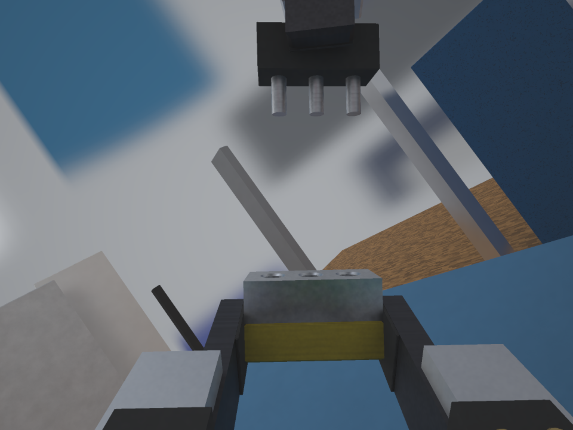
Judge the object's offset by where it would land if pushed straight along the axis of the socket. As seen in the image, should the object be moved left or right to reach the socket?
Left
